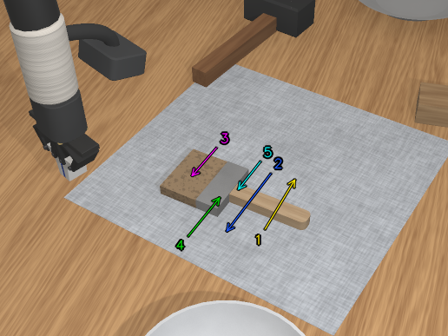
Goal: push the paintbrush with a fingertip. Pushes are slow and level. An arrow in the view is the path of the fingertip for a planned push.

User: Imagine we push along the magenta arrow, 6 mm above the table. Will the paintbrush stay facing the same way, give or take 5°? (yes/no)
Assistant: no
